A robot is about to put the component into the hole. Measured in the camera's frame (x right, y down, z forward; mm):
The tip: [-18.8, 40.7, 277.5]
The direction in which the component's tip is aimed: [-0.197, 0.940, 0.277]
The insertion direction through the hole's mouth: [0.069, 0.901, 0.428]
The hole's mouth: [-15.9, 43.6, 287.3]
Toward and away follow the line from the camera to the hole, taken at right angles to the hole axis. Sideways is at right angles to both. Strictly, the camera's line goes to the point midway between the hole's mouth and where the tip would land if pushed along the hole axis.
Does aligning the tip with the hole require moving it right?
Yes

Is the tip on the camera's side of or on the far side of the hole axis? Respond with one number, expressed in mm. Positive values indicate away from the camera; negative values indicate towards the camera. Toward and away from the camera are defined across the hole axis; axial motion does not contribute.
-7.3

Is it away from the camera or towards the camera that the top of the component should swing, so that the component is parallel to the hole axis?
Towards

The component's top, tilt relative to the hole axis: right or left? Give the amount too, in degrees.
Right, 16 degrees
